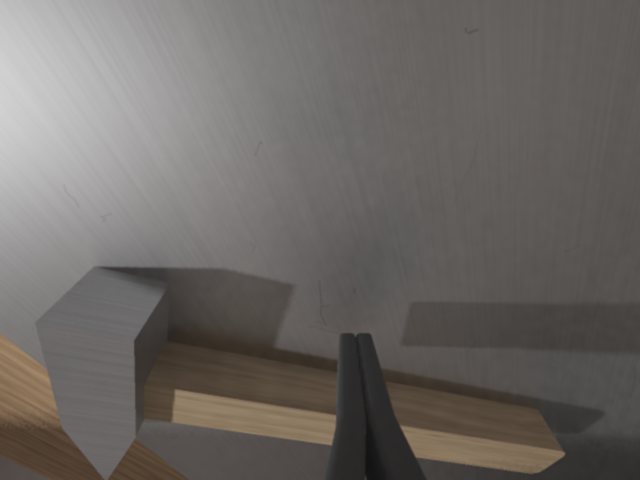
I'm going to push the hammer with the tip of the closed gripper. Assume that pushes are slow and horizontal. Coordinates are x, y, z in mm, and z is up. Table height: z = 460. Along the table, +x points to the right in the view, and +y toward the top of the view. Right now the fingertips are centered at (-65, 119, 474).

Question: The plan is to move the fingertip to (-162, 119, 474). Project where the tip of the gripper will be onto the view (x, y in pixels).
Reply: (50, 359)

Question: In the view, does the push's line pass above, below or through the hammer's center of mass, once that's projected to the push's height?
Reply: Above it

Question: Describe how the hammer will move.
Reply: It slides, and turns counterclockwise by about 35° (seen from above).

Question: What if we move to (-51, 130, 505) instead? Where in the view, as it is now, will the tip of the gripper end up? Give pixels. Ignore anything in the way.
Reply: (436, 446)
